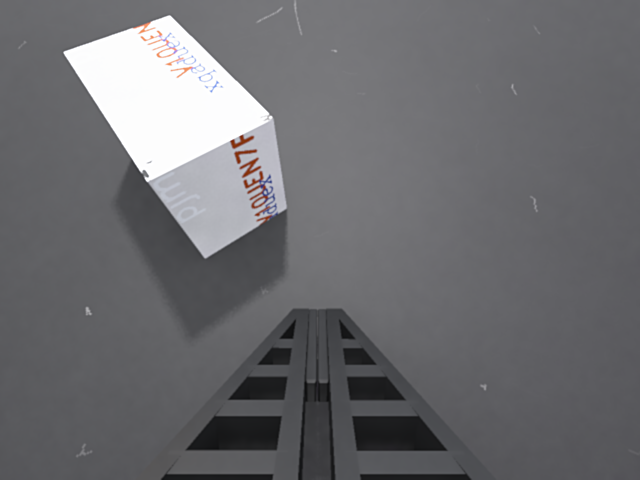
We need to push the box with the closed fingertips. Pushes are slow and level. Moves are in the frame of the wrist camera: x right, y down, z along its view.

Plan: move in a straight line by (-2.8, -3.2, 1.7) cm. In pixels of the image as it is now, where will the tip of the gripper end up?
(238, 215)

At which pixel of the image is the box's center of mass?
(187, 139)

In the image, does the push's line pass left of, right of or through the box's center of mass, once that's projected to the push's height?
Through it

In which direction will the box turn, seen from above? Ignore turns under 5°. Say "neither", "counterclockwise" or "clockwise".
neither
